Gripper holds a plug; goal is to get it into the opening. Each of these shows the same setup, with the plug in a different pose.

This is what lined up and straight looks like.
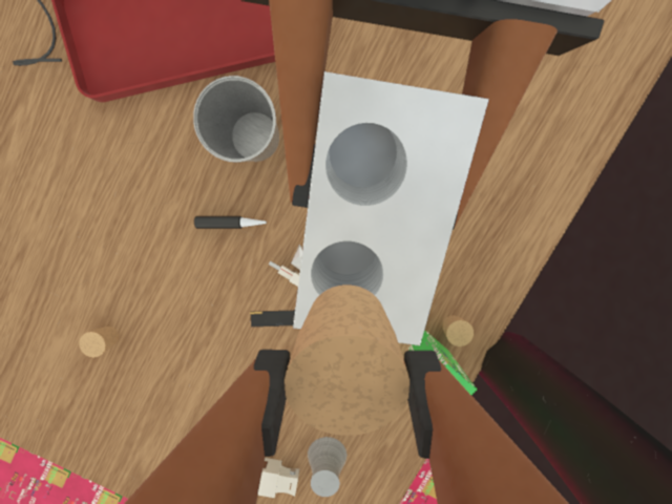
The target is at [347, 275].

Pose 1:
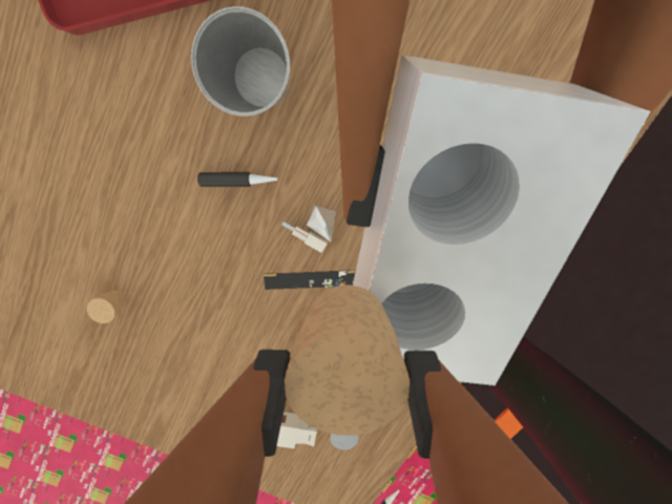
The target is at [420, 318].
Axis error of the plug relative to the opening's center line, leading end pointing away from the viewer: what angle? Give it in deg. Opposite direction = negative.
+10.8
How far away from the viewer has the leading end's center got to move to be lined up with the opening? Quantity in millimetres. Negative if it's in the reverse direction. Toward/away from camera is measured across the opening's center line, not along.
+4.9

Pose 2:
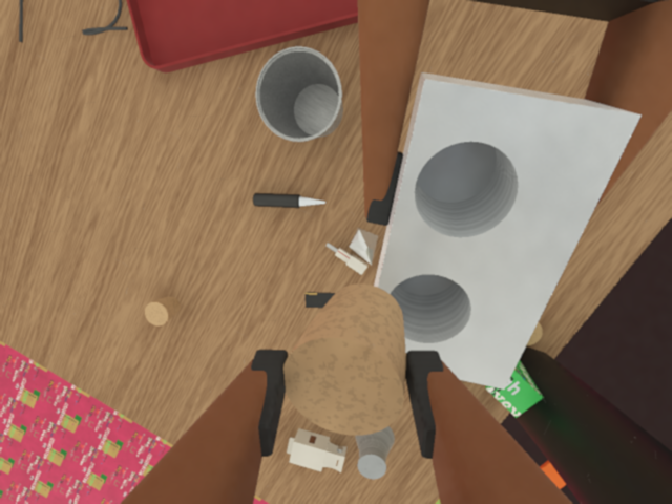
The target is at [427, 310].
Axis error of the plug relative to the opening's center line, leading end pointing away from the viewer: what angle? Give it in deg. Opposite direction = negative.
+3.0
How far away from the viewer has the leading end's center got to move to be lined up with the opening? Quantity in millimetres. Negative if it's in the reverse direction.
+4.9

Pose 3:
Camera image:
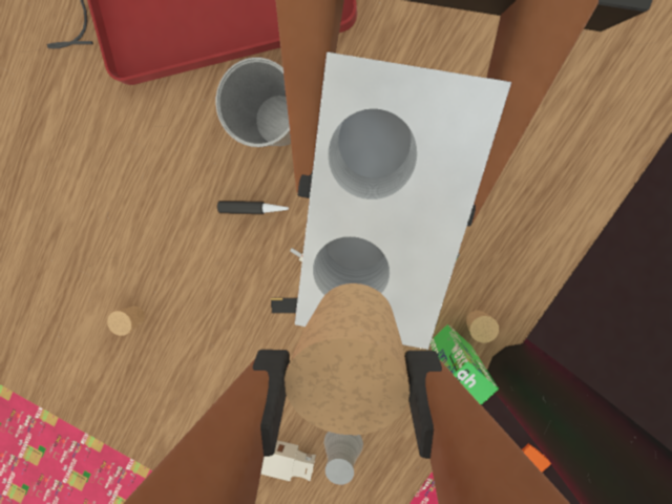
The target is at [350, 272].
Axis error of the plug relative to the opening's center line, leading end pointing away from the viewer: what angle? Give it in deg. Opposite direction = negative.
0.0
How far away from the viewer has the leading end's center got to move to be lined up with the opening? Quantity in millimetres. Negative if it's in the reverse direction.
-2.2

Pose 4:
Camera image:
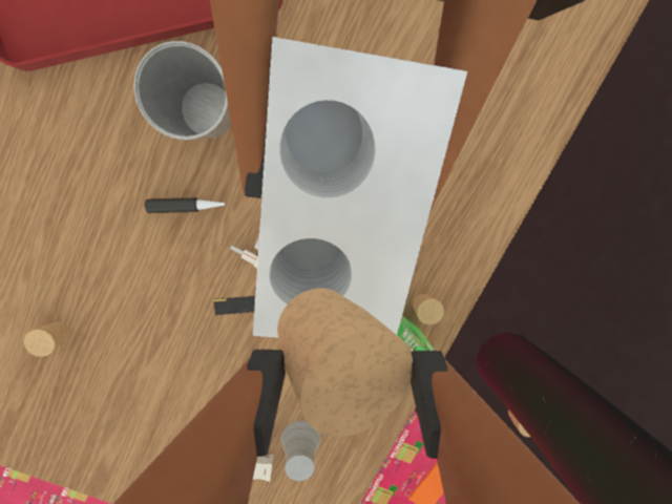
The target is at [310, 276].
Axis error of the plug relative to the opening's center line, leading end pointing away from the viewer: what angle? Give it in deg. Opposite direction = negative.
+6.0
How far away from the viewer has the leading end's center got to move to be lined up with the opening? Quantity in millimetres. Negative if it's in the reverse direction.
-5.9

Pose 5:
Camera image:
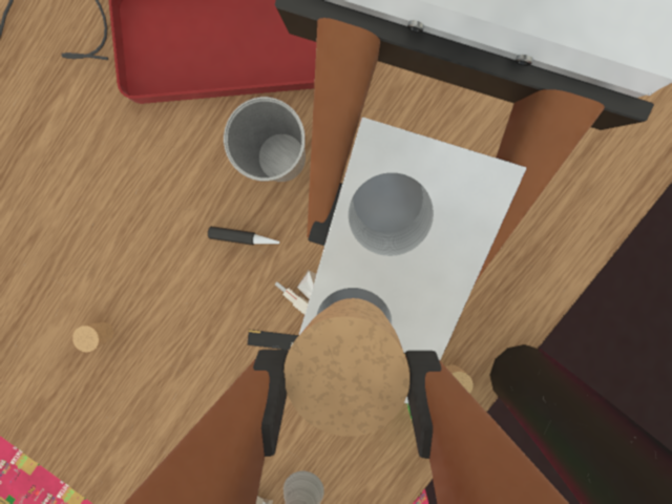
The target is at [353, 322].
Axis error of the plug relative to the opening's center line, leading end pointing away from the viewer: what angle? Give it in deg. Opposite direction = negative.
+11.2
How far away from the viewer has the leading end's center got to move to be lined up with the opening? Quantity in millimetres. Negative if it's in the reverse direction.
+5.9

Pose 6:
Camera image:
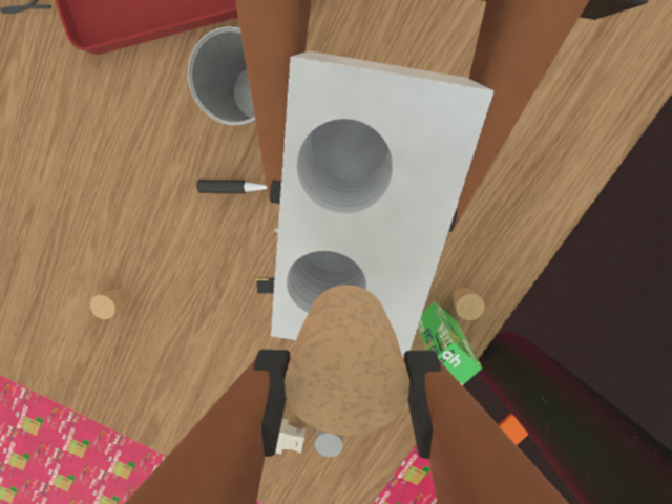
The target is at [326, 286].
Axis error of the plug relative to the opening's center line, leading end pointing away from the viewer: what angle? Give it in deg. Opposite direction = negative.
+7.8

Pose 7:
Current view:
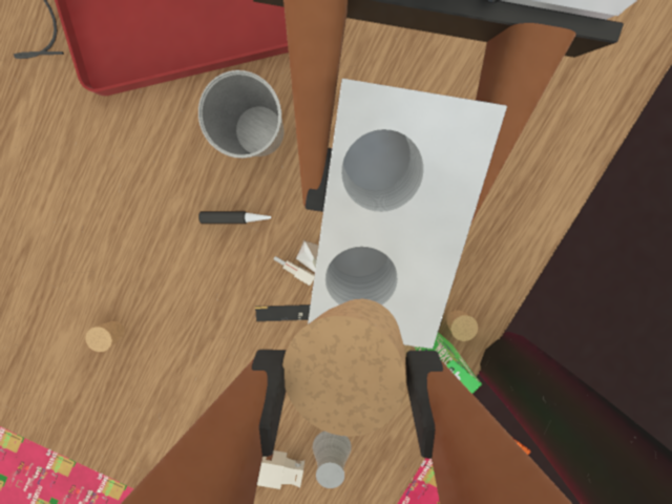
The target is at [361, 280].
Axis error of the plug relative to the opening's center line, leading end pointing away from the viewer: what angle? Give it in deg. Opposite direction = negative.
+17.6
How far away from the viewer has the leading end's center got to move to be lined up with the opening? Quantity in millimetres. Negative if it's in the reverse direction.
-2.3
